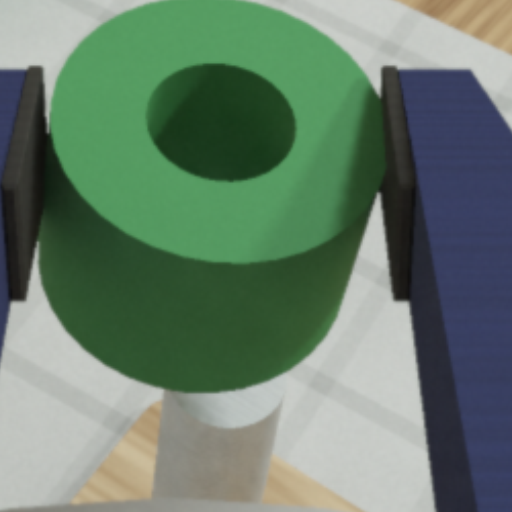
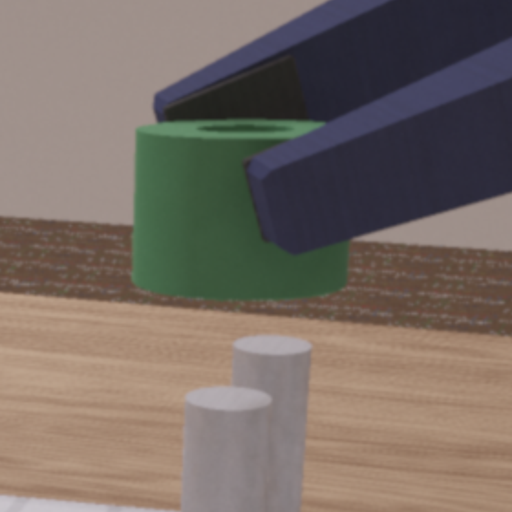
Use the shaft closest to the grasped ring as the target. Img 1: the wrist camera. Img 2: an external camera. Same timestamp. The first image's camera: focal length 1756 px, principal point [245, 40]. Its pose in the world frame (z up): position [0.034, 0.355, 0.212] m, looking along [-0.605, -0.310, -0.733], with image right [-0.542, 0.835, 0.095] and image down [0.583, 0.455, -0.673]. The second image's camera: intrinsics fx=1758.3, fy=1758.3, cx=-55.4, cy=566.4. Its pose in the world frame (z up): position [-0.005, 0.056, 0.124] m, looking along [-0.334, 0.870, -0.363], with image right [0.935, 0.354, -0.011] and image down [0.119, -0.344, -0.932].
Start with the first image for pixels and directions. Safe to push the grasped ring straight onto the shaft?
Not yet. Tilt the grasped ring's top 3° left, pivoting on its bottom. Move the grasped ring 5.1 mm right and 0.8 mm towards the camera. Then push it straight on.
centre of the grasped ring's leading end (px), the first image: [193, 258]
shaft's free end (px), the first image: [226, 373]
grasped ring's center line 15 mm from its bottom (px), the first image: [212, 166]
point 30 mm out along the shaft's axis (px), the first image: [254, 203]
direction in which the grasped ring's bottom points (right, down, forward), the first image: [-0.14, 0.66, 0.74]
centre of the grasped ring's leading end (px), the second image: [238, 282]
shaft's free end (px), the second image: [228, 398]
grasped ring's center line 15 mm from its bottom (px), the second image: [243, 177]
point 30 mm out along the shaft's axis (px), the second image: [238, 198]
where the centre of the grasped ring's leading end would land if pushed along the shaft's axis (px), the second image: [232, 407]
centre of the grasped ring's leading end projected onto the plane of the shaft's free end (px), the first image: [180, 360]
